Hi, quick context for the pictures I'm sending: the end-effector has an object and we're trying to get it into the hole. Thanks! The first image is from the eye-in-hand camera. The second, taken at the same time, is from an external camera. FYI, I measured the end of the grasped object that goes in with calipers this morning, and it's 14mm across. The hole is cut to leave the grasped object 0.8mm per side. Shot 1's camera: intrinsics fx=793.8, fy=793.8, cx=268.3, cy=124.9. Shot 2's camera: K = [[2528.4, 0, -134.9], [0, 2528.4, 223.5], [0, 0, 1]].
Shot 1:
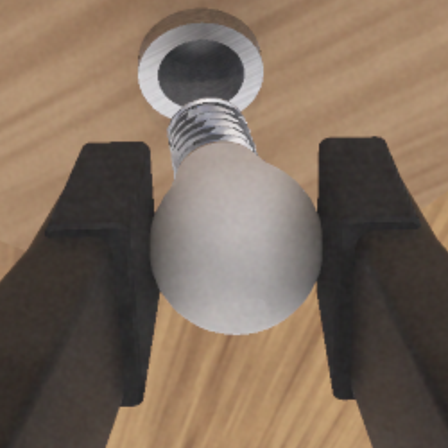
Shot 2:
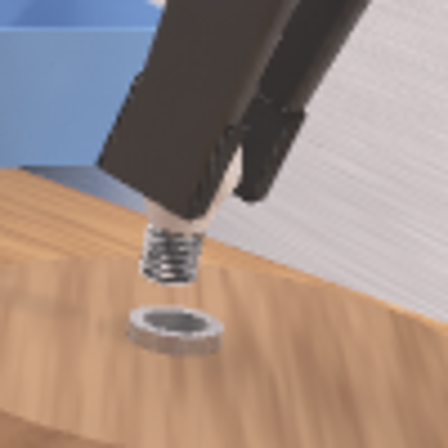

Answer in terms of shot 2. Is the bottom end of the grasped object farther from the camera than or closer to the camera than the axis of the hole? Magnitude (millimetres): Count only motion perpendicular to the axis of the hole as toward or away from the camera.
Farther, 1.3 mm
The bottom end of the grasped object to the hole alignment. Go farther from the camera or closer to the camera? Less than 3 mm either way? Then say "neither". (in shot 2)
neither
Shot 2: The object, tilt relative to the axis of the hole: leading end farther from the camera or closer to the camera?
Farther
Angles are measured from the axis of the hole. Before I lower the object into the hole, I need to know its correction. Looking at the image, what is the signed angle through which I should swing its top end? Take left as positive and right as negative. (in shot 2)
3°
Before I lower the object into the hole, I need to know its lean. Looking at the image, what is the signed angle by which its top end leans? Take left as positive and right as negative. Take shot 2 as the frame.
-3°
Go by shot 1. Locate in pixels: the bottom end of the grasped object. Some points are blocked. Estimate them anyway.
(207, 129)
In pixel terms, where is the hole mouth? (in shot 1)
(201, 76)
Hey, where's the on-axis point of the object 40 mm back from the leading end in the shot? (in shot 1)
(250, 298)
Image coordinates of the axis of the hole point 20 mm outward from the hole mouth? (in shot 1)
(208, 149)
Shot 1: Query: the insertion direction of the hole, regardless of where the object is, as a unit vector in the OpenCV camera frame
[-0.12, -0.64, 0.76]
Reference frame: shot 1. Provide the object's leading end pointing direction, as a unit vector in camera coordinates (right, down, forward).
[-0.20, -0.55, 0.81]
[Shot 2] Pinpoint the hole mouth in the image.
(176, 321)
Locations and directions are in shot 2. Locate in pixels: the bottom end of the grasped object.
(167, 275)
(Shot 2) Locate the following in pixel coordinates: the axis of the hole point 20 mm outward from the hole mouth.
(186, 240)
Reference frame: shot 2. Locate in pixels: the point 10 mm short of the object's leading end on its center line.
(174, 236)
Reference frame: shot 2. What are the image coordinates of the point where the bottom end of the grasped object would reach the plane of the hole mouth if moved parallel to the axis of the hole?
(161, 317)
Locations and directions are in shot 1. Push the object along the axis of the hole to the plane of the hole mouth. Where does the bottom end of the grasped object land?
(203, 92)
